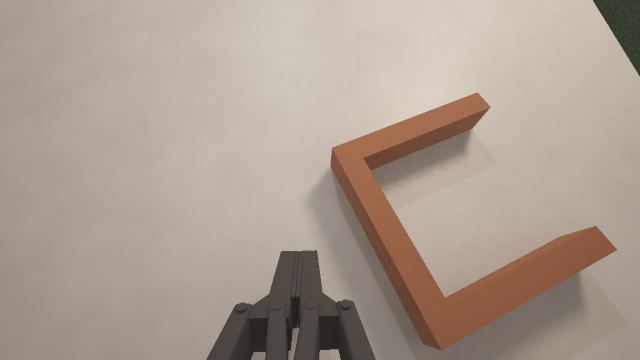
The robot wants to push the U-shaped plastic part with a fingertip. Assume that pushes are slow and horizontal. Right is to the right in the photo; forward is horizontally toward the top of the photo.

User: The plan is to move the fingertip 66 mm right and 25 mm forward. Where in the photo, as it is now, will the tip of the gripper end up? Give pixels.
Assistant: (406, 223)

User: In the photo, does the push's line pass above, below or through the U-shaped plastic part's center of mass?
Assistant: Through it

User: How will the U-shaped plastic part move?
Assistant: It slides along with almost no turn.

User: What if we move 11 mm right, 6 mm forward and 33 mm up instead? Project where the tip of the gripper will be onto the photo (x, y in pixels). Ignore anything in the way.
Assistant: (318, 243)
